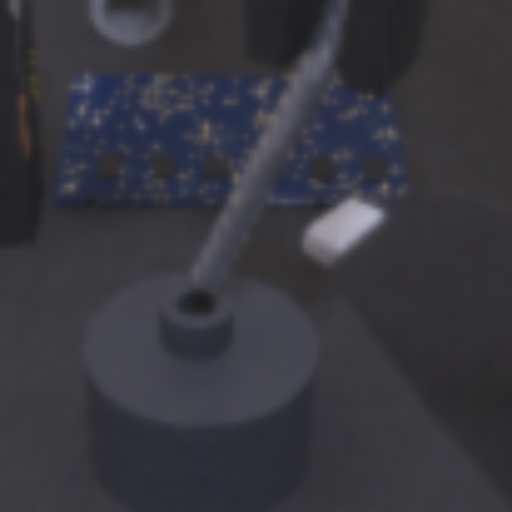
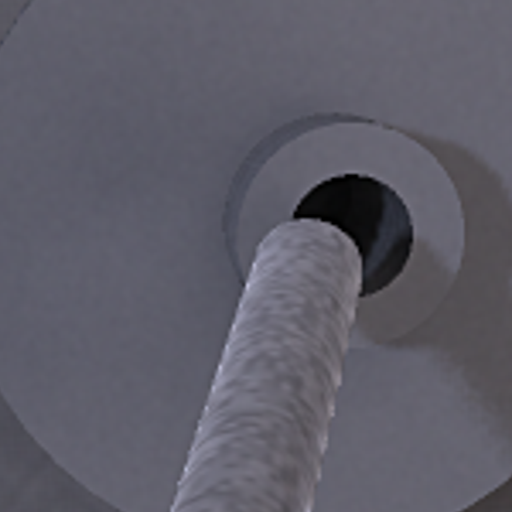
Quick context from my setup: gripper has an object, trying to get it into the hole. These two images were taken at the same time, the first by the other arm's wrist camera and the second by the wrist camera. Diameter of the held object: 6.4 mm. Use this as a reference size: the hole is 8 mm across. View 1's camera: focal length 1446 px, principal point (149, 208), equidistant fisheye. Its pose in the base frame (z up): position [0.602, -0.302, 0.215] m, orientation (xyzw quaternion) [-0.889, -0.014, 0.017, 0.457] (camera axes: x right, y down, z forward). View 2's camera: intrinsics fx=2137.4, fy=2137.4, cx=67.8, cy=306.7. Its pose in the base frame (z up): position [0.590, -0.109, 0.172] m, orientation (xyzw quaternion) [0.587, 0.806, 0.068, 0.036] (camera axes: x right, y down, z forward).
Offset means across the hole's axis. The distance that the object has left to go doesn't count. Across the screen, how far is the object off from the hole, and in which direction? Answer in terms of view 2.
3.8 mm to the left
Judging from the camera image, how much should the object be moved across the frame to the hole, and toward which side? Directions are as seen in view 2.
3.8 mm toward the right
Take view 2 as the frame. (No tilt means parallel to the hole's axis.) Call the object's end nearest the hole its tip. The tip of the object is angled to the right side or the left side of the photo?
It is angled to the right side.
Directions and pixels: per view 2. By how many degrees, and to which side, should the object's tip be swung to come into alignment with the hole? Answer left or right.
13 degrees, left
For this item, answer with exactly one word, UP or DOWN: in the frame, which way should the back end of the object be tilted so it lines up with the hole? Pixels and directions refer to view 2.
UP
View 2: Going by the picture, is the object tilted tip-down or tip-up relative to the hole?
tip-up
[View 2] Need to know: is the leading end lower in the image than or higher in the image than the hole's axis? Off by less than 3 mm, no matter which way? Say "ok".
ok
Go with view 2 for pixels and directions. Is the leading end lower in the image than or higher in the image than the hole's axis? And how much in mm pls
Lower, 0.6 mm
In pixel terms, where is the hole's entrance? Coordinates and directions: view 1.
(197, 303)
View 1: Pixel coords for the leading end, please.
(206, 279)
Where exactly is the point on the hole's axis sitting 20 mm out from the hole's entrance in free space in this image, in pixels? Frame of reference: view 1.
(197, 220)
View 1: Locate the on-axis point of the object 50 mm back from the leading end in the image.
(308, 85)
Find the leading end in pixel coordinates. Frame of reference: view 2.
(309, 264)
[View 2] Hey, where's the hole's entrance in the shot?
(350, 236)
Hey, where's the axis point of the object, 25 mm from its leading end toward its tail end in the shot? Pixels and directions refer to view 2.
(253, 469)
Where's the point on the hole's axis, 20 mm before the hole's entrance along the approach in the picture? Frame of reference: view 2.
(406, 280)
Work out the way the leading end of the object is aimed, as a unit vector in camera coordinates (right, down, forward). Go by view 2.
[0.21, -0.42, 0.88]
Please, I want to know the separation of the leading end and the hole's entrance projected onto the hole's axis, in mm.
8.8 mm
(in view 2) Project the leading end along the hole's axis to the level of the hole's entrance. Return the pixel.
(291, 246)
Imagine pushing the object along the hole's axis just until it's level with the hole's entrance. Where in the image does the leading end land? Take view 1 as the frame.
(205, 315)
